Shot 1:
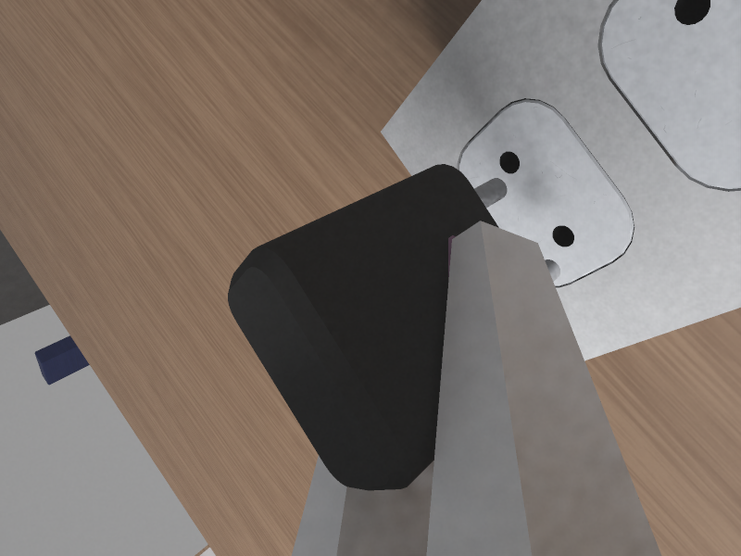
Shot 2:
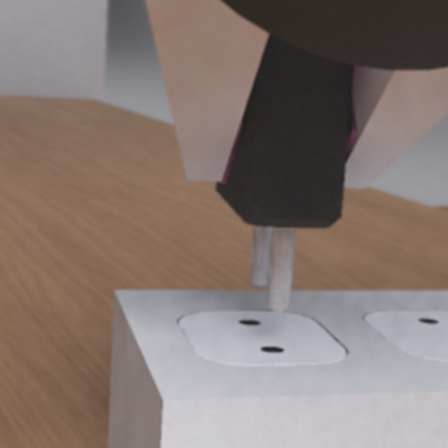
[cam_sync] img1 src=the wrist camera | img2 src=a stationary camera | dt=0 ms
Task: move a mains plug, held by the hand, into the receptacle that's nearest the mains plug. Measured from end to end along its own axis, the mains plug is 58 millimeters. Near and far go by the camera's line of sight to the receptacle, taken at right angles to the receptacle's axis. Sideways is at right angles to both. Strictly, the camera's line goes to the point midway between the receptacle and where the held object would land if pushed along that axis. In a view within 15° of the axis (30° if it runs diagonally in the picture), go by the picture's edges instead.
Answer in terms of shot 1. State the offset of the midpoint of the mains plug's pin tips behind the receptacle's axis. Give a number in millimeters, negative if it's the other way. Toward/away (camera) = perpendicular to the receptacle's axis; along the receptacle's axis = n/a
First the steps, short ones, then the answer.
Shot 1: tip at (524, 228), receptacle at (536, 199)
Shot 2: tip at (268, 297), receptacle at (260, 335)
Let g be the gap along the axis, d the offset away from shot 1's camera, and s the offset downward in shot 1
s ≈ 3.6 mm
In shot 1 it looks 4.7 mm out along the axis: 0.56 g + 0.83 d - 0.02 s = 4.7
In shot 2 it looks 7.6 mm out along the axis: 0.96 g - 0.07 d - 0.27 s = 7.6
Solving: g = 8.9 mm, d = -0.3 mm
So: -0.3

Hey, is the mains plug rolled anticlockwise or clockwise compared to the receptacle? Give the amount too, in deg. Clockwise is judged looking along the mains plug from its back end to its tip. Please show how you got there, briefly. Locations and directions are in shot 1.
Across its tip, its midline runs from (493, 179) to (557, 277)
Matched to the receptacle, that would run from (490, 180) to (559, 276)
So it's rolled about 3° clockwise
So: Clockwise, 3°

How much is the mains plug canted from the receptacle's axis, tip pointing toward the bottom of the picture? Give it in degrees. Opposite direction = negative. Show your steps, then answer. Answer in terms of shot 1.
Tip at (524, 228)
50 mm back along its center line: (342, 354)
If it were straight, that would be at (342, 354)
The difference has a component of 0.0 px toward the top of the picture
At about 7.15 px/mm, that's 0.0 / 7.15 = 0.0 mm
Its back end leans asin(0.0 / 50) = 0° that way
So: 0
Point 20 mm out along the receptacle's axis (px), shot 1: (482, 233)
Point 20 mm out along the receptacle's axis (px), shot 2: (267, 238)
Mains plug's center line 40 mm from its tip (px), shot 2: (283, 91)
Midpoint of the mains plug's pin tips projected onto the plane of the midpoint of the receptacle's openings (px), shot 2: (265, 340)
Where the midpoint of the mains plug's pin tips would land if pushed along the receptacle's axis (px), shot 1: (546, 212)

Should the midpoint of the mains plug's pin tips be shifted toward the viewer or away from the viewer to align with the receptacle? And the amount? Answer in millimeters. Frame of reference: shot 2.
Away, 3.4 mm

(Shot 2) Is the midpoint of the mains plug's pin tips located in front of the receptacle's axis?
Yes
